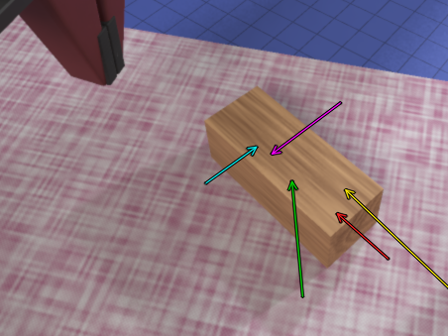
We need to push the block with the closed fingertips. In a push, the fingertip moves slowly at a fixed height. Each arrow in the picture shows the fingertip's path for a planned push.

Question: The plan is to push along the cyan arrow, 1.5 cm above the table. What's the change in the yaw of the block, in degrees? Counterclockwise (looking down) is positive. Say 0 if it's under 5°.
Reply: -31
